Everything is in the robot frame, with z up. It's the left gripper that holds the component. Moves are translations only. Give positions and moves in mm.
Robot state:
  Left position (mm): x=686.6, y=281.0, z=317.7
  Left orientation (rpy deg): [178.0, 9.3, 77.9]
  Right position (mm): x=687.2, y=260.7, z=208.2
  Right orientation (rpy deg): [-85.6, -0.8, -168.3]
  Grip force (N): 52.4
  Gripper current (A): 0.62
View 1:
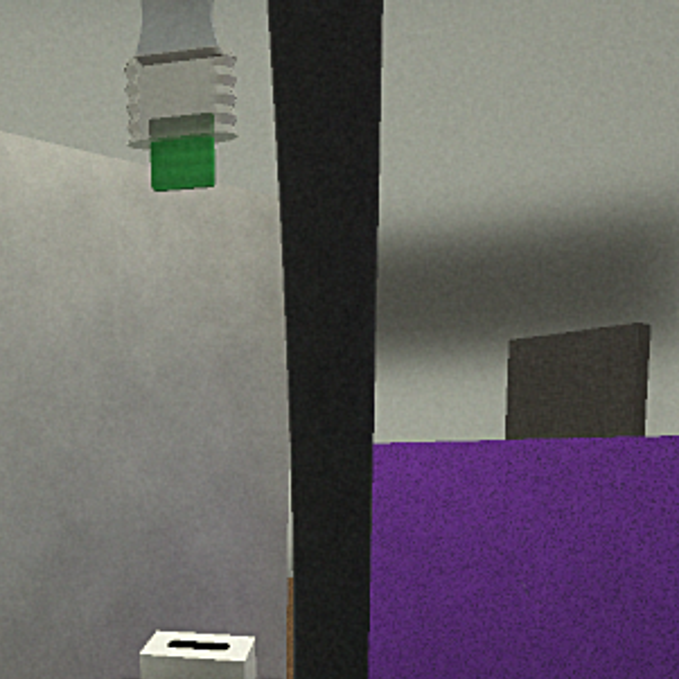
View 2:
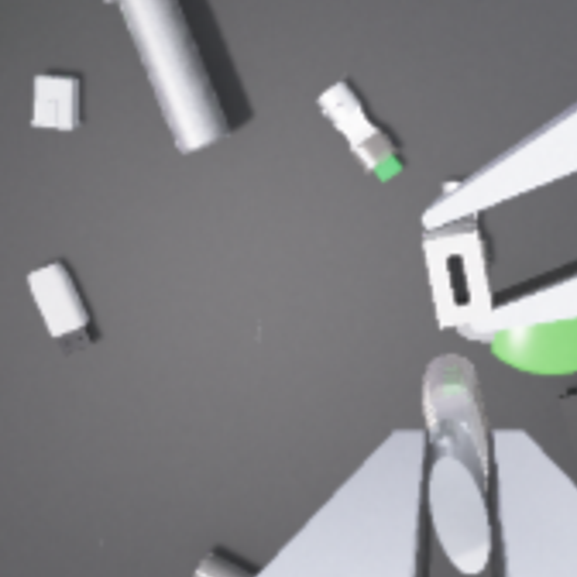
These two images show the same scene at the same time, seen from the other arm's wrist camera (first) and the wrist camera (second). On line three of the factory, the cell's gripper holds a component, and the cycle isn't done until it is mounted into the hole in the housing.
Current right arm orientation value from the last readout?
[-85.6, -0.8, -168.3]
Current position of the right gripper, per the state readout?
x=687.2, y=260.7, z=208.2
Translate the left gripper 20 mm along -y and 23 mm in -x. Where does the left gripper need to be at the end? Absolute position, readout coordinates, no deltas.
x=663.6, y=261.0, z=317.7
